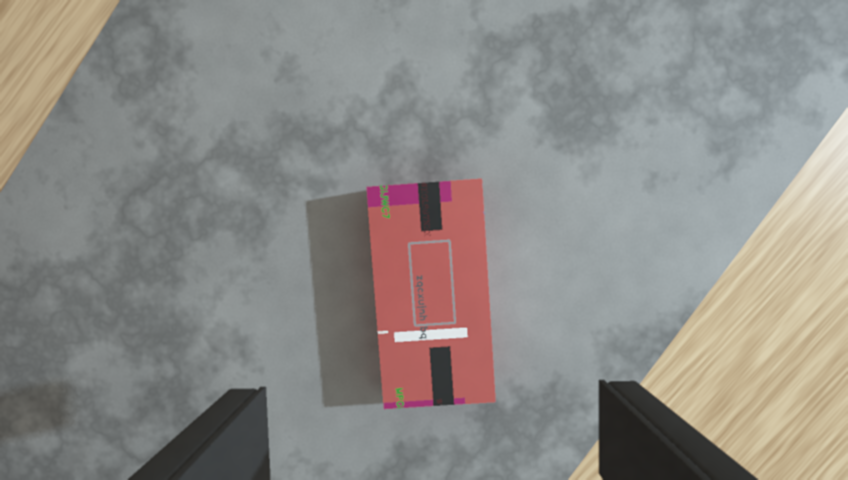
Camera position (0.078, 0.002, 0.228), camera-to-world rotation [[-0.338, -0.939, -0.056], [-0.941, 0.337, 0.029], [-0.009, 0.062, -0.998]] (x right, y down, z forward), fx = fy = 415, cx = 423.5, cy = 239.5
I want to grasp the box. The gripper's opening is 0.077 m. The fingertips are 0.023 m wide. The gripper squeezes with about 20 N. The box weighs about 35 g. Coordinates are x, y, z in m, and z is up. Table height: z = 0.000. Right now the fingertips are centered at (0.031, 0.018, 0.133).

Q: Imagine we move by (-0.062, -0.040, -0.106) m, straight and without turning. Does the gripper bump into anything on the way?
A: No.

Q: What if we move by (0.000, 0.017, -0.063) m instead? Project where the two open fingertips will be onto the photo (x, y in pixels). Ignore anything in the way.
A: (289, 361) and (488, 357)

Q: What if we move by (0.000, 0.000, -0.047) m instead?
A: (320, 361) and (542, 357)

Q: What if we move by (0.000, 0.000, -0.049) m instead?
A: (321, 360) and (541, 355)

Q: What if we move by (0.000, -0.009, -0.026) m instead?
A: (329, 376) and (589, 371)

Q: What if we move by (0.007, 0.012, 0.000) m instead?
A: (210, 420) and (538, 414)

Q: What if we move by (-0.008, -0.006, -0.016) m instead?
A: (323, 421) and (605, 416)
